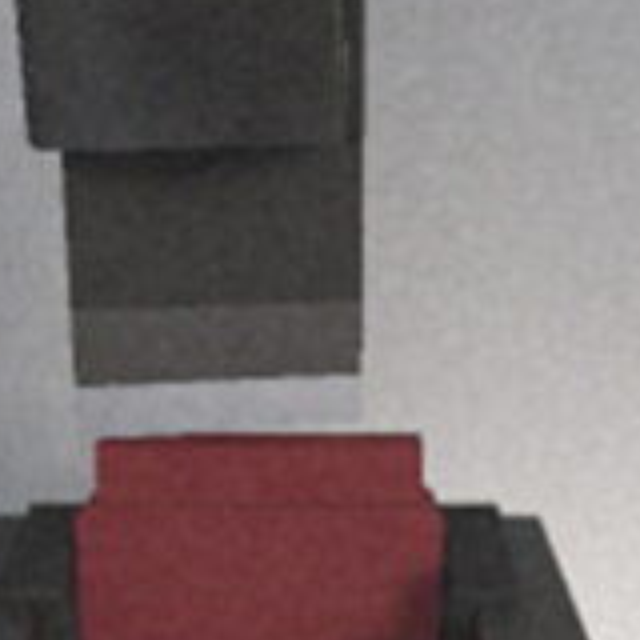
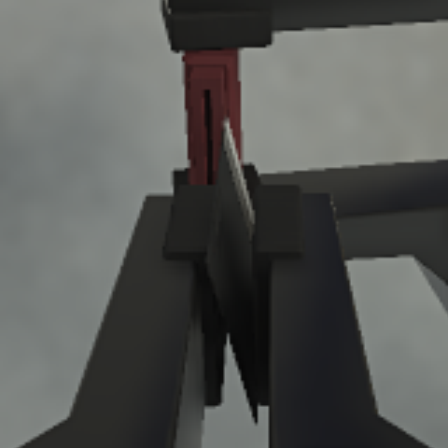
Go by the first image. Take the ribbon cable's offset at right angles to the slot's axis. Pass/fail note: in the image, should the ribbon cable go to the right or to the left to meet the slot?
To the right
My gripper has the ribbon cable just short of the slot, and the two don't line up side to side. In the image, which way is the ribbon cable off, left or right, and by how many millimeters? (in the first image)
Left, 3.1 mm
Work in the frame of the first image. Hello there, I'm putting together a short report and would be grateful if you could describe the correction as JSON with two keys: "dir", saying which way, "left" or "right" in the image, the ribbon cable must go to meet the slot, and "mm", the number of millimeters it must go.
{"dir": "right", "mm": 3.1}
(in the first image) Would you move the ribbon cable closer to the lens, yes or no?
No
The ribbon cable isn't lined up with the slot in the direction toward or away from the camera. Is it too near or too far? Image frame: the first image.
Too near
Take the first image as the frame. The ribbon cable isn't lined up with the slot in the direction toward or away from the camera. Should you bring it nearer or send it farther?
Farther
